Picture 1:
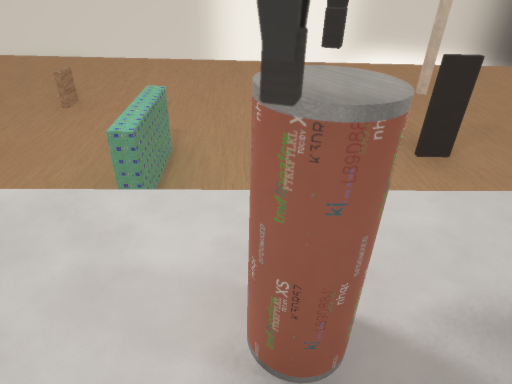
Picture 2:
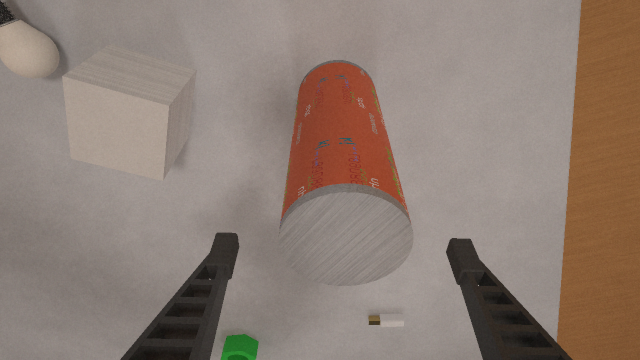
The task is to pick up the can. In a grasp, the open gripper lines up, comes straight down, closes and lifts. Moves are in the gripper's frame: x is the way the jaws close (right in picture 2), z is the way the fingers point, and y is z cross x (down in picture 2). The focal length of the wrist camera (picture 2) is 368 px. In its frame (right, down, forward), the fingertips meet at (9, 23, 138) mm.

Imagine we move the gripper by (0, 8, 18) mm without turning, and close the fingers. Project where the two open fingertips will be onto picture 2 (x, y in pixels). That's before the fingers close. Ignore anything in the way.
(249, 220) and (432, 225)

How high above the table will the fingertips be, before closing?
120 mm

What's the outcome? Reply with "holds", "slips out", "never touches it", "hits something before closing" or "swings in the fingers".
holds
